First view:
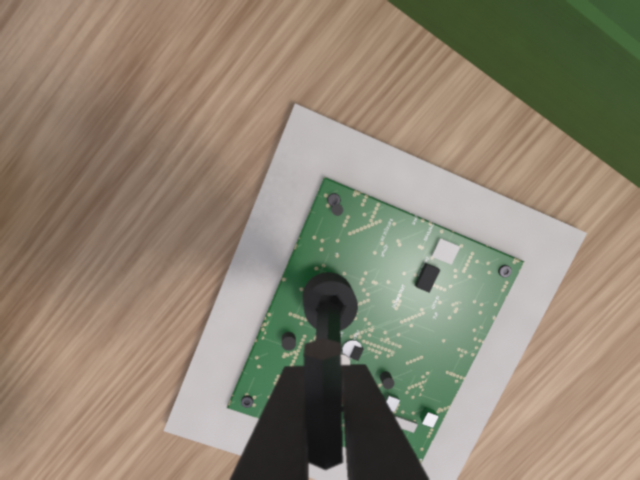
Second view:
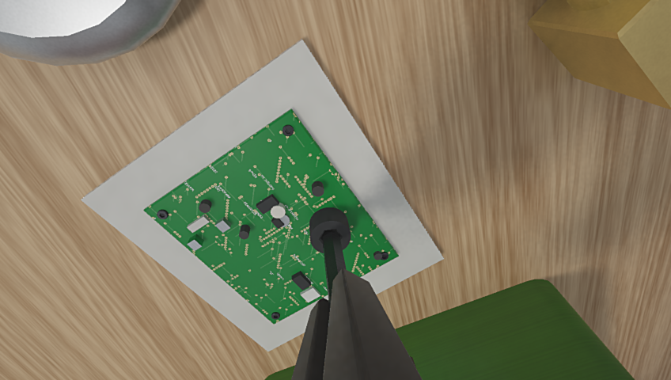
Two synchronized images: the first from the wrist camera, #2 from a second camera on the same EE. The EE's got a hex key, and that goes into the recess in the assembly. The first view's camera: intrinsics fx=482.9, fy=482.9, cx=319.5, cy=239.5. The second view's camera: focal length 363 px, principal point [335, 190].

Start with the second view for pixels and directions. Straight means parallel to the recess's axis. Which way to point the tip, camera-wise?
Toward the camera.

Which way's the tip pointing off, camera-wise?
Away from the camera.

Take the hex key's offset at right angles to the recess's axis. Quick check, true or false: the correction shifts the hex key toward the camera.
False

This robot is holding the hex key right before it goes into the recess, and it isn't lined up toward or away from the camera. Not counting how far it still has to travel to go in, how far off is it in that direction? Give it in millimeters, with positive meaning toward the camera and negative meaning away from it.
+1.0 mm
